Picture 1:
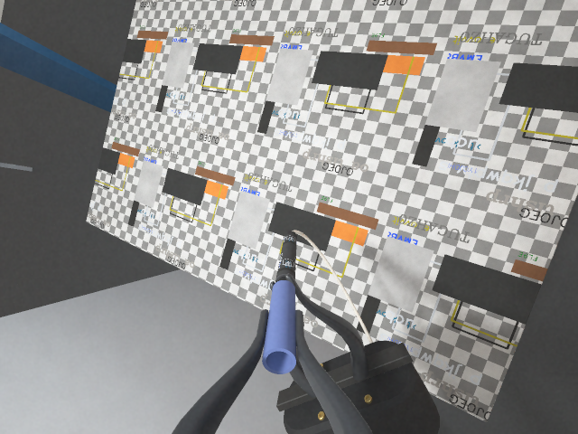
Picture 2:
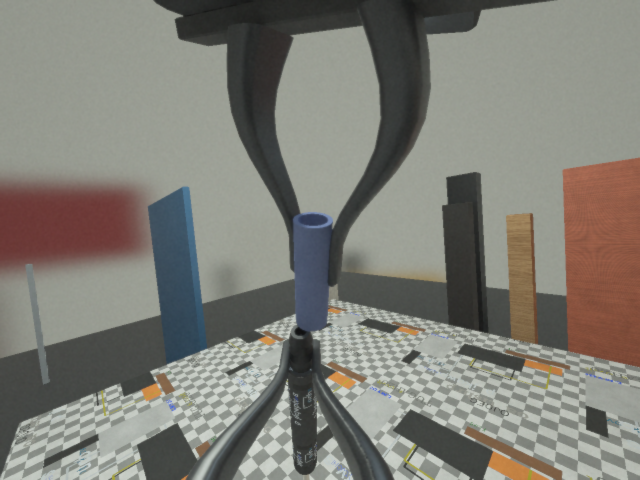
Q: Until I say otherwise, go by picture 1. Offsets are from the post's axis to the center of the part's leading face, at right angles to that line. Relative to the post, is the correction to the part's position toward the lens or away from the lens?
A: Away from the lens
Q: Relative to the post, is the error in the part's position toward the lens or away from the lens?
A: Toward the lens
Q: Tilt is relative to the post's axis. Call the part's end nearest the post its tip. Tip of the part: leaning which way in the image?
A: Left
